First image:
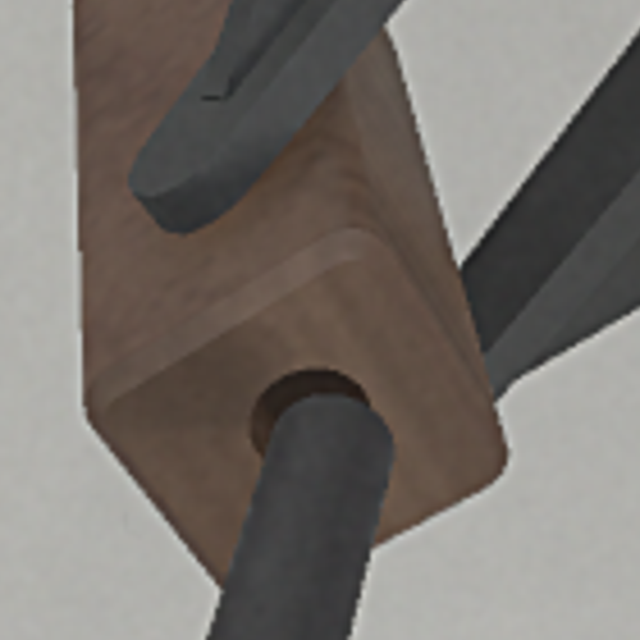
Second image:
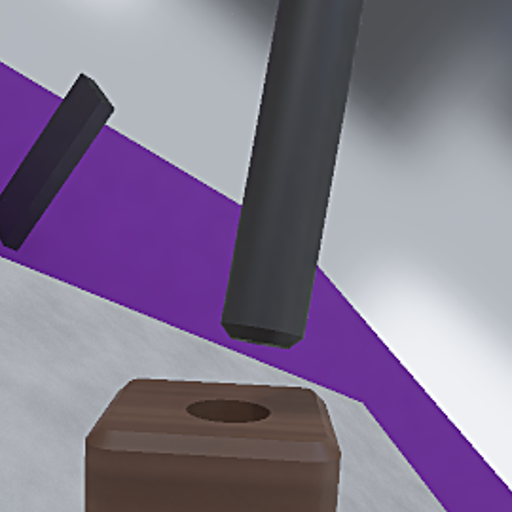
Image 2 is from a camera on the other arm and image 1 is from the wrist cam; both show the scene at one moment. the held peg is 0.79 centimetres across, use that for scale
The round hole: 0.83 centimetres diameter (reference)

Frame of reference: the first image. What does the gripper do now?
Swing the held peg's tail end 15° to the right, pivoting on its leading end. Move the held peg 1.4 mm to the left and 3.4 mm away from the viewer. Then push it straight in.
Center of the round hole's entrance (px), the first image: [310, 422]
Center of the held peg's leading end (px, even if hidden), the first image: [335, 438]
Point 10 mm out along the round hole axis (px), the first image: [325, 512]
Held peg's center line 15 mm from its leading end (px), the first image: [292, 587]
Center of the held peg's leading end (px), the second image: [259, 343]
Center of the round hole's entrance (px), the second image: [228, 410]
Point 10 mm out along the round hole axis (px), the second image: [233, 309]
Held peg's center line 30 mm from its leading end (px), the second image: [317, 27]
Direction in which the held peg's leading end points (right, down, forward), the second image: [-0.18, 0.98, -0.02]
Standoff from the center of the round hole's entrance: 7.3 mm
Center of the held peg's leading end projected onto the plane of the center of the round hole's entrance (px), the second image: [255, 419]
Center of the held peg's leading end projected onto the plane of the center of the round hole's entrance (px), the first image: [324, 374]
